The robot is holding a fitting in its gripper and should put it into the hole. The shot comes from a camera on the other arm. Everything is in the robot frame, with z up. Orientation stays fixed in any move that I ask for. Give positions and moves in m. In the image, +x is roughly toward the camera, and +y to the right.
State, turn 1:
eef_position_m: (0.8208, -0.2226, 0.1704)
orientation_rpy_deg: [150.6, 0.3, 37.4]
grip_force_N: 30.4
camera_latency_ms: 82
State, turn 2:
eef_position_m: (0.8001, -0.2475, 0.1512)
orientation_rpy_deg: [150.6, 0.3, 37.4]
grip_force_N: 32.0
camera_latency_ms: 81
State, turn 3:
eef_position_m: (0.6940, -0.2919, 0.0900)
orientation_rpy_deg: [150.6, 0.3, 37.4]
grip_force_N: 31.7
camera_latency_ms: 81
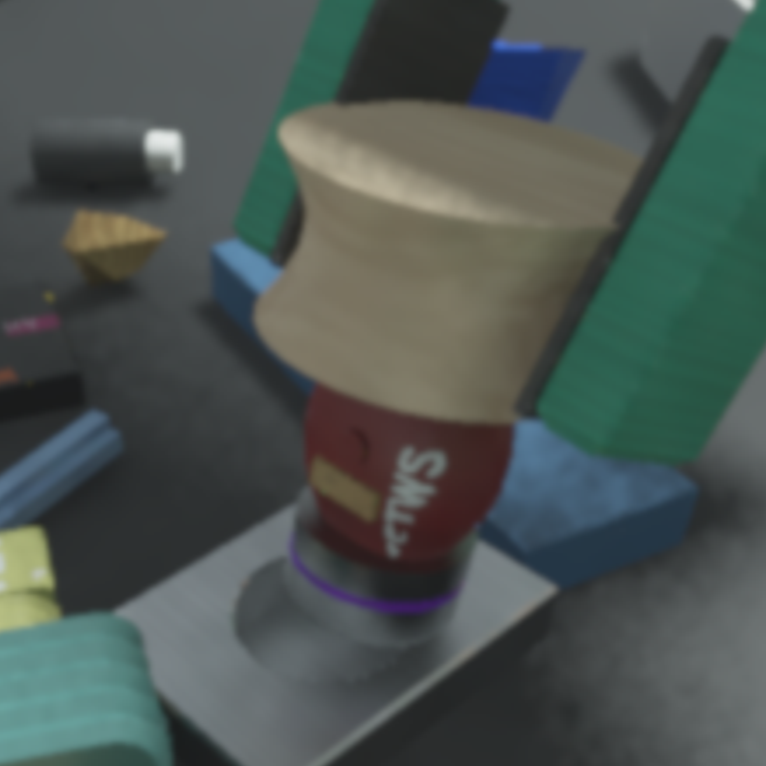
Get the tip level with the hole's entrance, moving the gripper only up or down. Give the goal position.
(0.6940, -0.2919, 0.0861)
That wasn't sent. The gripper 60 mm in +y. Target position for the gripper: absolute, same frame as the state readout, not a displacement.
(0.6940, -0.2319, 0.0900)
